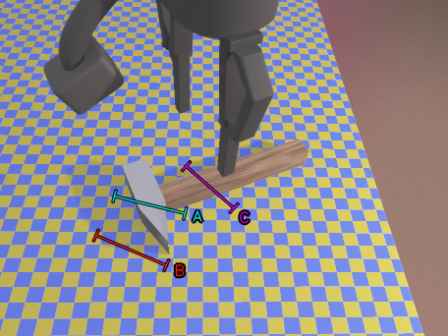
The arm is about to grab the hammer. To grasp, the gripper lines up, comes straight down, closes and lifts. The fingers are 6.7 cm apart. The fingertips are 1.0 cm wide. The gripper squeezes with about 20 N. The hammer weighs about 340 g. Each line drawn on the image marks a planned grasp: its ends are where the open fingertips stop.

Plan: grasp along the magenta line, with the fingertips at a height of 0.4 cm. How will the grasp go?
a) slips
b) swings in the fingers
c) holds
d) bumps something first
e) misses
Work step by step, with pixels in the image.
Open fingertips: (186, 166) and (233, 208)
Way in: clear.
The fingers overlap it by 1.4 cm from their tips.
Width at the pads: 2.5 cm
Once gripped, the pads press on it about 15° from head-on.
Weight: about 340 g
Center of mass: (157, 196), 5.1 cm horizontally from the middle of where it's gripped
That's more twist than the pads can resist.
Answer: b
